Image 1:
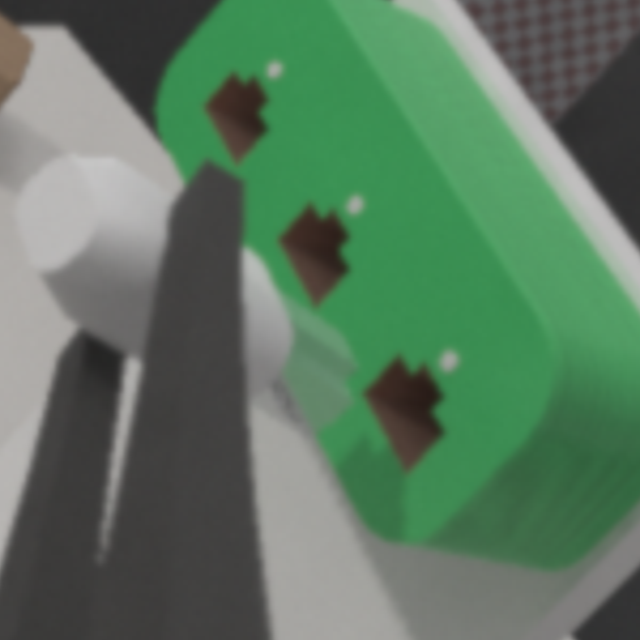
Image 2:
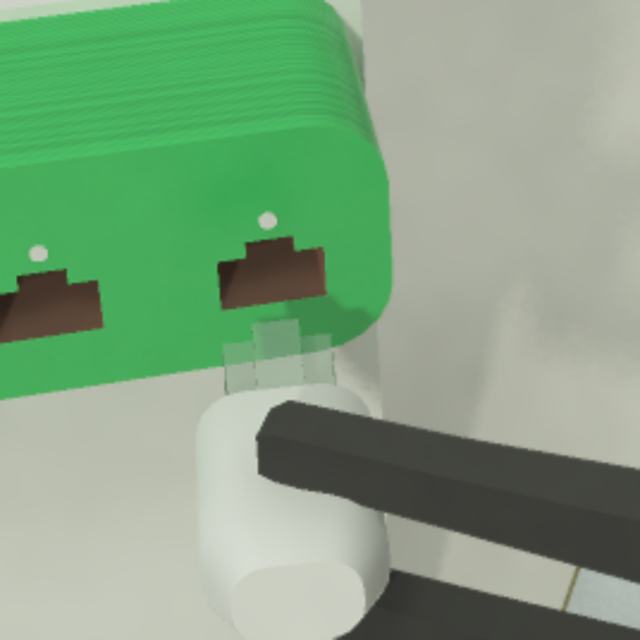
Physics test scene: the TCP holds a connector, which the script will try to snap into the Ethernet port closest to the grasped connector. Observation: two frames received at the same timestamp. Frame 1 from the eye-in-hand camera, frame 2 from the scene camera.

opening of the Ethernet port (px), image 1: (403, 412)
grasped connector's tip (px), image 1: (314, 382)
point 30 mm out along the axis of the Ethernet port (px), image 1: (220, 366)
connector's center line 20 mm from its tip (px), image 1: (206, 312)
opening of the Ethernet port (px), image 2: (272, 278)
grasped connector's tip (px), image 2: (278, 364)
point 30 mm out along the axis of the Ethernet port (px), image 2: (312, 461)
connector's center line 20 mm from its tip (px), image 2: (286, 463)
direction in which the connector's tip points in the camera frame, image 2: [-0.13, -0.36, 0.92]
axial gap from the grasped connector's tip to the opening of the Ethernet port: 0.0144 m
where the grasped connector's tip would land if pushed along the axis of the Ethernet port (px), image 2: (260, 280)
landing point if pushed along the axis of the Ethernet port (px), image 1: (398, 404)

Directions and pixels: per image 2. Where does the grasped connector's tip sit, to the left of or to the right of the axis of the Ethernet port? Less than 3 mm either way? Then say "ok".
ok

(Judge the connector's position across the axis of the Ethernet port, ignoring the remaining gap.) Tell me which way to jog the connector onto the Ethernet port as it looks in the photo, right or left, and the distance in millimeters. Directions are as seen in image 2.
Right, 1.3 millimeters

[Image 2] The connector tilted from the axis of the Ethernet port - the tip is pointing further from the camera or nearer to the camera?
further
